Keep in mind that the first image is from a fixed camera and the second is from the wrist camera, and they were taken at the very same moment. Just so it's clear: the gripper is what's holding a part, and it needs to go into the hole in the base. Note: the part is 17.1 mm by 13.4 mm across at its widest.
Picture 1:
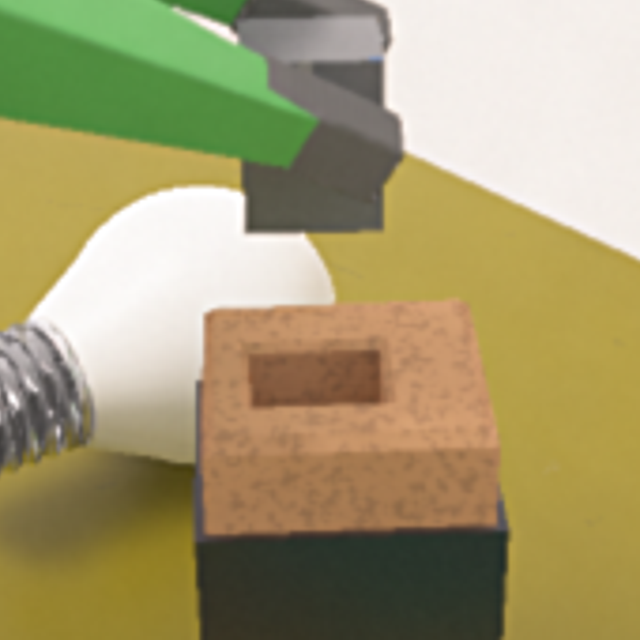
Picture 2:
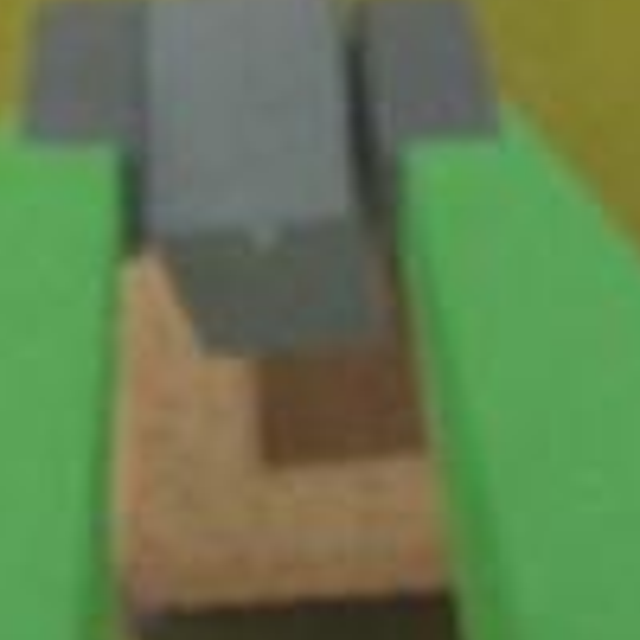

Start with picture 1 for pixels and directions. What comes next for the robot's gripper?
It's lined up and straight, so guide it straight in.
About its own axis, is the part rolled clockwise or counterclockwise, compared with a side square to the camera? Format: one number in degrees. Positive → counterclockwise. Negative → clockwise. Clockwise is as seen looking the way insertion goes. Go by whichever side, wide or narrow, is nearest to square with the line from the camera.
2
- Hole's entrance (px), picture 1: [316, 372]
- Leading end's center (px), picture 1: [311, 209]
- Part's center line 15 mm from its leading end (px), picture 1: [309, 97]
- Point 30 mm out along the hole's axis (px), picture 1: [313, 165]
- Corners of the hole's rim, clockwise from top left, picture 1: [248, 346], [379, 342], [387, 398], [249, 403]
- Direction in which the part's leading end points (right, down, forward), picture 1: [0.01, 0.82, 0.58]
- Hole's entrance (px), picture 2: [332, 344]
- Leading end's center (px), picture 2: [291, 234]
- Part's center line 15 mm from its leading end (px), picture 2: [260, 146]
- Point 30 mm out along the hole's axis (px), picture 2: [279, 196]
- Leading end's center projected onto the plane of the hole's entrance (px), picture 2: [332, 348]
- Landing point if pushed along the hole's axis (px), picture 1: [314, 372]
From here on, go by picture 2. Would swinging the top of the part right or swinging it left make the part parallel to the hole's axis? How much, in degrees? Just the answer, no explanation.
0 degrees
